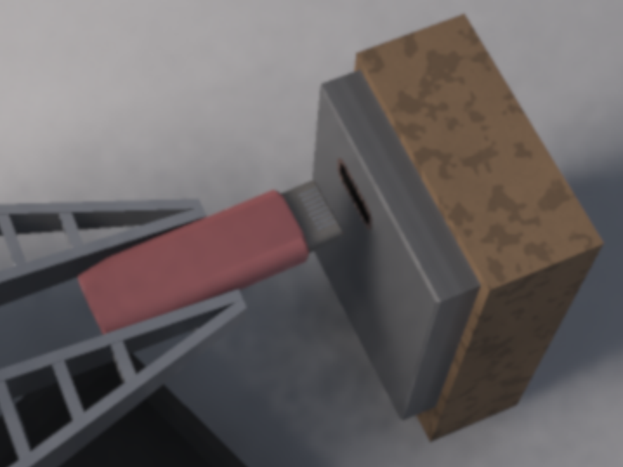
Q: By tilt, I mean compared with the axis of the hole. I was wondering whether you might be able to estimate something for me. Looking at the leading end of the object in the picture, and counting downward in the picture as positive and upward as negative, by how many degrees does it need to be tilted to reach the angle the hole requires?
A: +1.7°
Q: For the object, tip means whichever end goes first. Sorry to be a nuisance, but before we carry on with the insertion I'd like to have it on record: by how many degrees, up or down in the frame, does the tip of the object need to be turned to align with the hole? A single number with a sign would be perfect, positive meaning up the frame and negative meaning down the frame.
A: -1.7°
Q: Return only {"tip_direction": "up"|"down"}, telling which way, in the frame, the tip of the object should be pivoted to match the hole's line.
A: {"tip_direction": "down"}
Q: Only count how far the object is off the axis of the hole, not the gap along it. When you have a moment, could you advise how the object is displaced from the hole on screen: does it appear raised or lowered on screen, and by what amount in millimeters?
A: Lowered, 0.8 mm
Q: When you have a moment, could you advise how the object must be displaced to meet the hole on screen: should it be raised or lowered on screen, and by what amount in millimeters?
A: Raised, 0.8 mm
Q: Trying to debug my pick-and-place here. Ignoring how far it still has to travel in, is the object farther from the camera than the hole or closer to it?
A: Closer
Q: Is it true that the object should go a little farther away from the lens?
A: Yes
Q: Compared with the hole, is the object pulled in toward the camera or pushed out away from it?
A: Pulled in
